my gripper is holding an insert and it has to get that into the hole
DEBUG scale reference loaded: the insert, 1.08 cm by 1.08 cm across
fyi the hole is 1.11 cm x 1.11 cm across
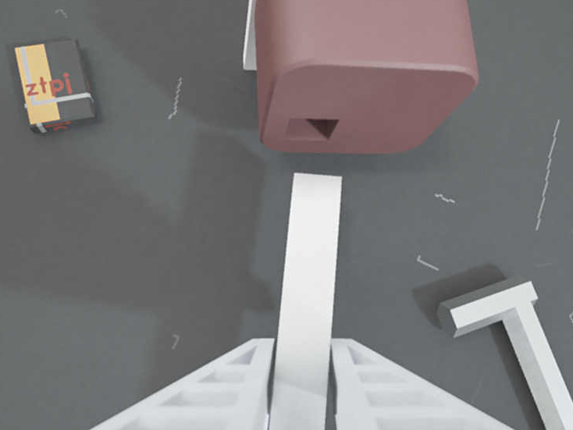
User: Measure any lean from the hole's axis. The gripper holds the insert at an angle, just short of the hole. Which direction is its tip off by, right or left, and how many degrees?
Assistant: Right, 8 degrees
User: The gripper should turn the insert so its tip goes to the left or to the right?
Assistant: So the tip goes to the left.
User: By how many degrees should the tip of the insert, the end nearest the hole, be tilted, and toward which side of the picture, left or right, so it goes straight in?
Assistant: 8° to the left
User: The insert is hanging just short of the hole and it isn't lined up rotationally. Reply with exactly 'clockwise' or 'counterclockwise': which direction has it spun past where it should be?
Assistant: counterclockwise
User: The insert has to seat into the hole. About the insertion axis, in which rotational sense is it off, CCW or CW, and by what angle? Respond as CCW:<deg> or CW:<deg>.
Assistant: CCW:10
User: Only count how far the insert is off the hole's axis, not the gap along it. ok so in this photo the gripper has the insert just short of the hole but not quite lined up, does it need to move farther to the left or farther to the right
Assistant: farther to the left
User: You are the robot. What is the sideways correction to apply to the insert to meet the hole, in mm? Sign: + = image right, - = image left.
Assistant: -1 mm
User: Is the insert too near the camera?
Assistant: No
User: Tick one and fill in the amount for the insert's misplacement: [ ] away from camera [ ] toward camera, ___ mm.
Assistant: Away from camera, 8 mm
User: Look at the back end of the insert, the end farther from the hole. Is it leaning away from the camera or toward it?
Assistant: Toward it
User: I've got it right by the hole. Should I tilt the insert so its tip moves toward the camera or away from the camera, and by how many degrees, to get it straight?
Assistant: Tip toward the camera, 4°
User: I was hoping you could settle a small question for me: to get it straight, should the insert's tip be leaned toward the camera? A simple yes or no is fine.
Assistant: Yes
